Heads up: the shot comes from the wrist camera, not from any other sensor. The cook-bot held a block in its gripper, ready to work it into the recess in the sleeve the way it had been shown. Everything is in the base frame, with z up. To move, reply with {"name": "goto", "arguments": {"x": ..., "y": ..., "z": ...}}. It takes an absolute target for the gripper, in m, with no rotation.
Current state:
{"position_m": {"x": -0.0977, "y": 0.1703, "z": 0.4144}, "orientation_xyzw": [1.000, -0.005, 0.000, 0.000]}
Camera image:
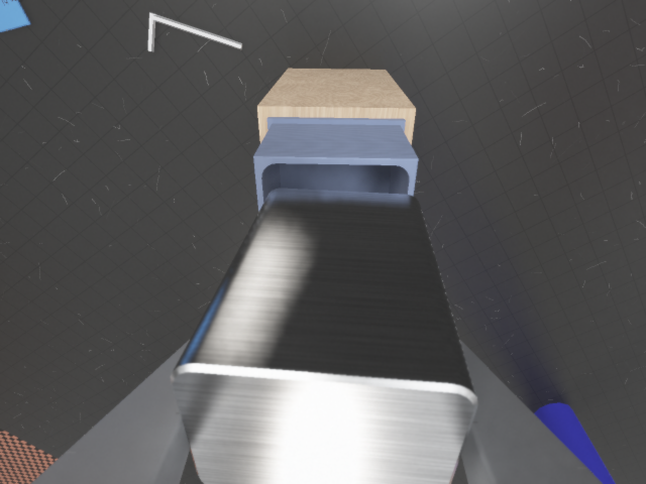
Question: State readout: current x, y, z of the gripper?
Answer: {"x": -0.0977, "y": 0.1703, "z": 0.4144}
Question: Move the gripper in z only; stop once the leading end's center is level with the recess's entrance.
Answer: {"name": "goto", "arguments": {"x": -0.0977, "y": 0.1703, "z": 0.4040}}
